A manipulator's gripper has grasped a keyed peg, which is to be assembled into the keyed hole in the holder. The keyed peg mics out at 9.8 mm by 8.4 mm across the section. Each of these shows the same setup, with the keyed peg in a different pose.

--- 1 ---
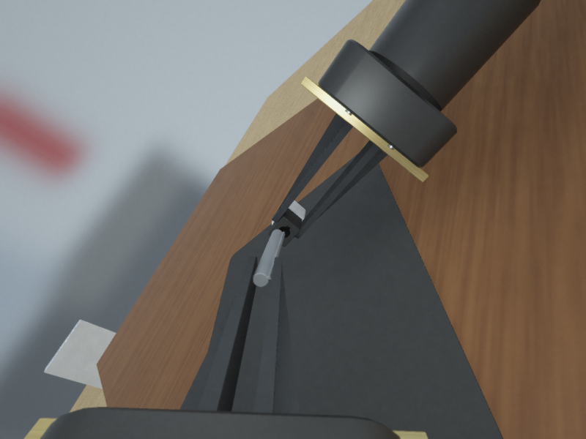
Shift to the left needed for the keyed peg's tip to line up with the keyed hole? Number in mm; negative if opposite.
-3.9
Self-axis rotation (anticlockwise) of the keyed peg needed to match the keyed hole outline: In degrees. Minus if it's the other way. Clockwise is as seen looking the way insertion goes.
33
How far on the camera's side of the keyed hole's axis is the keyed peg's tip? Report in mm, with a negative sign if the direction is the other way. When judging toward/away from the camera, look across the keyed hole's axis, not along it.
1.5
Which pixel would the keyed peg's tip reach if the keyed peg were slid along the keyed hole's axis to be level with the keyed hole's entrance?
[279, 228]

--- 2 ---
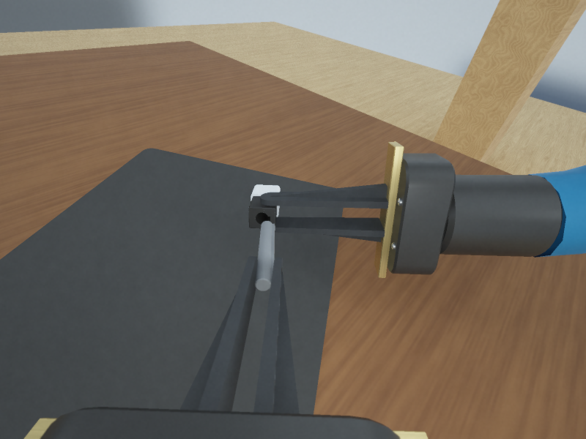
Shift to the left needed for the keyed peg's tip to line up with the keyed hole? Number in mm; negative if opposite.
4.6
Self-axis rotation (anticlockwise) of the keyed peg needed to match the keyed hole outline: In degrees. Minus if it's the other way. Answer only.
-11
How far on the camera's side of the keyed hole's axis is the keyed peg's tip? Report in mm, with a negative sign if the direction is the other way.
-1.5
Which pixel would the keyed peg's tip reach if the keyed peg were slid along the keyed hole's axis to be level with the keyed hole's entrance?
[267, 221]

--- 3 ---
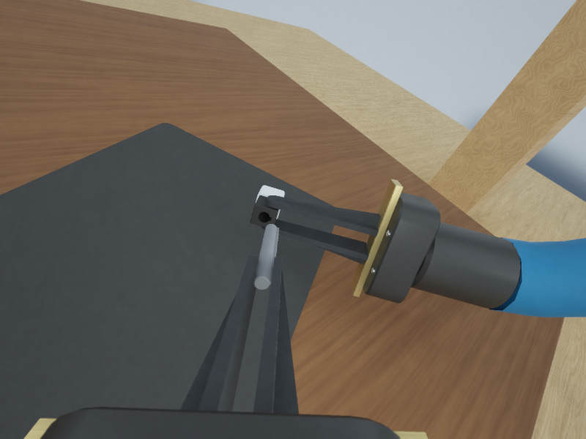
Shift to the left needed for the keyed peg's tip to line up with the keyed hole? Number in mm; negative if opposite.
8.1
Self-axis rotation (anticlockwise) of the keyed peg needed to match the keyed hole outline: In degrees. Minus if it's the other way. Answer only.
-19
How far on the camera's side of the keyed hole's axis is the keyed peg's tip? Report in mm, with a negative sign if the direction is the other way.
4.2
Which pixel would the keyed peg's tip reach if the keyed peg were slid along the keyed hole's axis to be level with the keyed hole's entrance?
[275, 215]
